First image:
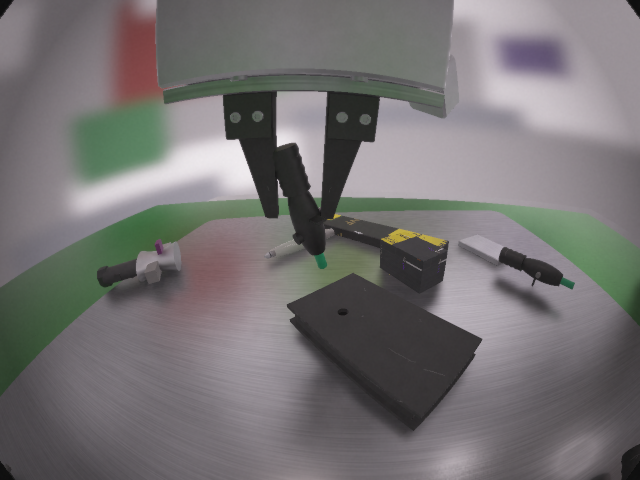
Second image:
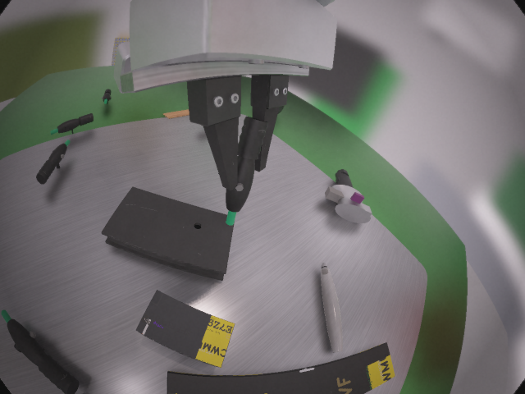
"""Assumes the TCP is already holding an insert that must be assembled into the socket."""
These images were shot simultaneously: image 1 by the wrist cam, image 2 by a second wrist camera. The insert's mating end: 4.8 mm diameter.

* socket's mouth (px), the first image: (342, 311)
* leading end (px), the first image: (322, 266)
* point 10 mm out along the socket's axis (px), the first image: (342, 294)
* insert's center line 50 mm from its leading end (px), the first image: (290, 172)
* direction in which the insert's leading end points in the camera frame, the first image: [0.26, 0.80, 0.54]
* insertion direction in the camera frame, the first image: [0.09, 0.92, 0.38]
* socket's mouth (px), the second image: (197, 225)
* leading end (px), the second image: (229, 223)
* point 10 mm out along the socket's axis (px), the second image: (199, 216)
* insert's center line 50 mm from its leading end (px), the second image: (251, 140)
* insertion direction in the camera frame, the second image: [-0.33, 0.71, 0.62]
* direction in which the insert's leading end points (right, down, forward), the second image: [-0.28, 0.87, 0.41]
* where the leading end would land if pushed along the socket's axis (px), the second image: (224, 238)
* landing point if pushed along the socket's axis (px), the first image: (325, 291)

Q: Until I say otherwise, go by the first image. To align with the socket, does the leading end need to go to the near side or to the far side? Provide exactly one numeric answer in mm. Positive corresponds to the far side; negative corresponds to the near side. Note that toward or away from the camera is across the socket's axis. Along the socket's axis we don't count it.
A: -18

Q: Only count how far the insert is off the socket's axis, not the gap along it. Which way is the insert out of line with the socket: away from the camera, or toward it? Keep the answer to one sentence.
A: It is out of line away from the camera.

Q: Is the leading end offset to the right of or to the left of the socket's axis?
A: left

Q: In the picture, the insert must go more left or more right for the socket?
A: More right

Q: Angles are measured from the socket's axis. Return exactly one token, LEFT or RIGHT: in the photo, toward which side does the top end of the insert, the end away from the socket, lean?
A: LEFT

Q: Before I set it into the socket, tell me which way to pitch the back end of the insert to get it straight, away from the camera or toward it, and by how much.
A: Away from the camera by 12°

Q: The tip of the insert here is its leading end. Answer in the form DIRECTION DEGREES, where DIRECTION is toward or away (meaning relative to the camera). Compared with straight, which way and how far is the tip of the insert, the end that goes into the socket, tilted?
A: away 12

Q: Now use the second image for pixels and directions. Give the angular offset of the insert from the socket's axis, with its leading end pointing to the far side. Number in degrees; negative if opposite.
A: -15

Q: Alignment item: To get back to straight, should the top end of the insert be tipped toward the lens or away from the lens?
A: The top end should be tipped 15° toward the lens.

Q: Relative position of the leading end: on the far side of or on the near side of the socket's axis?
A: near side
